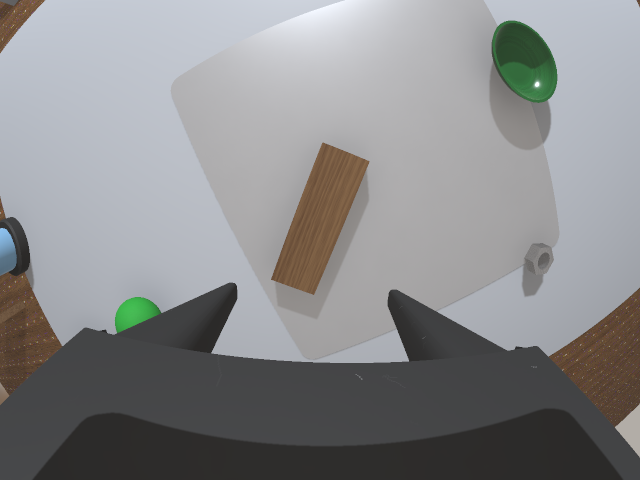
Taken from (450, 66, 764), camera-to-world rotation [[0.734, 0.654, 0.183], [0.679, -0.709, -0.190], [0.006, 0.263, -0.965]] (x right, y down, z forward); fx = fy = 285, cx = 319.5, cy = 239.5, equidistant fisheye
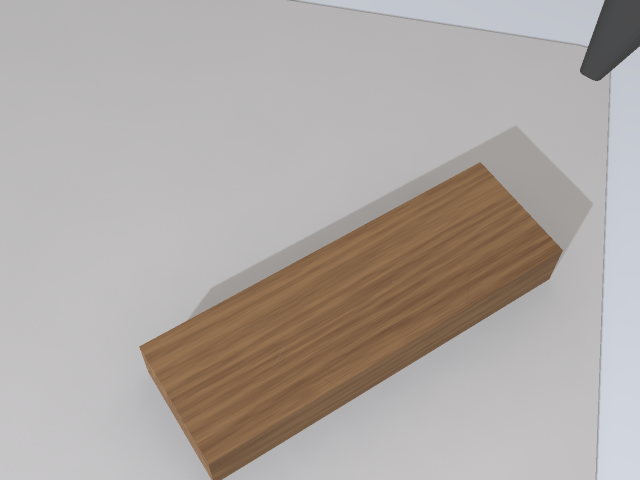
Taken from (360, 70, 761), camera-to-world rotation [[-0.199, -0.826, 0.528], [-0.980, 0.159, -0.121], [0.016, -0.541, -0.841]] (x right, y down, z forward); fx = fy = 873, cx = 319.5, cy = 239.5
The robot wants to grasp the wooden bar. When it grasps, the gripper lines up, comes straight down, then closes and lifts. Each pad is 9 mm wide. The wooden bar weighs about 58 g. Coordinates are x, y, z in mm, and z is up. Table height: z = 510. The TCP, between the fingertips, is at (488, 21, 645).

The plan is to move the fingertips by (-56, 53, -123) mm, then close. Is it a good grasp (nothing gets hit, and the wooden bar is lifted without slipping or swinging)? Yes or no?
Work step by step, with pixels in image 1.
Open fingertips: (266, 141) and (351, 144)
Their height above the table: 12 mm
Way in: clear.
The fingers overlap it by 6 mm from their tips.
They only catch its edge, so the first finger pushes it aside.
Answer: No

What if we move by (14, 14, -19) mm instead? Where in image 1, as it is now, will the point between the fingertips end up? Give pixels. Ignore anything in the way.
(351, 278)

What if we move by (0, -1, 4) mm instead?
(310, 301)

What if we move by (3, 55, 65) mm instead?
(483, 265)

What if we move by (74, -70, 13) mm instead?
(325, 446)
